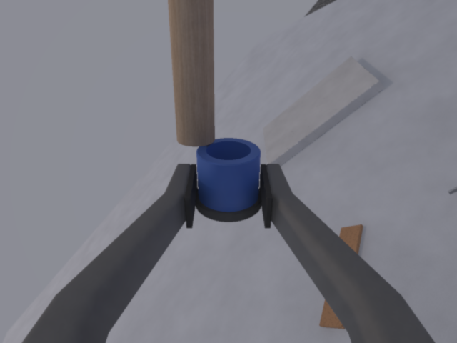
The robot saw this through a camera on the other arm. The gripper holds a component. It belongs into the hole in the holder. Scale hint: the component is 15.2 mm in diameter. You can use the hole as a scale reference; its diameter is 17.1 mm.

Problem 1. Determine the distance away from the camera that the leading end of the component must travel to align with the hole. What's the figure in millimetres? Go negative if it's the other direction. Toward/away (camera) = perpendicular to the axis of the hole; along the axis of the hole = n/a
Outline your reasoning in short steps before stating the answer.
Tip at [195, 139], hole at [228, 150]
Gap along the axis ≈ 0.9 mm
Pushed straight in, it lands at [196, 141]
Its miss has a component of 9.3 px away from the camera
Scale that way ≈ 1.04 px/mm
Offset = 9.3 / 1.04 = 8.9 mm
=> -8.9
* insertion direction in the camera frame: [0.00, 0.88, 0.48]
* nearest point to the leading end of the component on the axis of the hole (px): [228, 147]
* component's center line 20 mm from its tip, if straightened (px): [193, 89]
